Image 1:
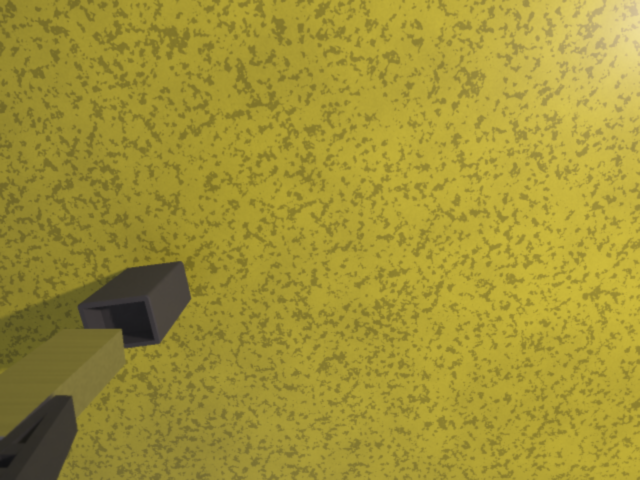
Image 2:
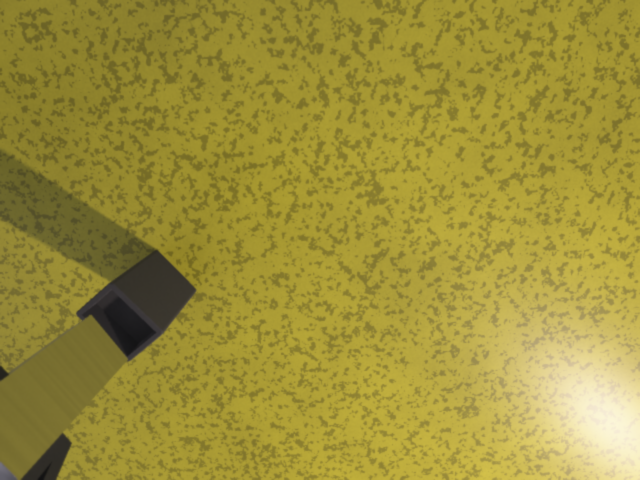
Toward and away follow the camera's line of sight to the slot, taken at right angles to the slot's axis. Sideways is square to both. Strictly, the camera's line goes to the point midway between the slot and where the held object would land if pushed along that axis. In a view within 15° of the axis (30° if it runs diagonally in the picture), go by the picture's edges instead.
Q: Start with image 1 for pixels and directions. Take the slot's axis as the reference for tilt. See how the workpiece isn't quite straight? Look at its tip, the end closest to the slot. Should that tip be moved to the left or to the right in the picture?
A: Left
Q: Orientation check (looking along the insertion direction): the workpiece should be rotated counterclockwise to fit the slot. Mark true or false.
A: True
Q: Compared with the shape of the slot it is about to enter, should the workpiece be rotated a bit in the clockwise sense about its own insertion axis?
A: No
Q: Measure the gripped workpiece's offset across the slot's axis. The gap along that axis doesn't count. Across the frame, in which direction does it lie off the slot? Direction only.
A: left
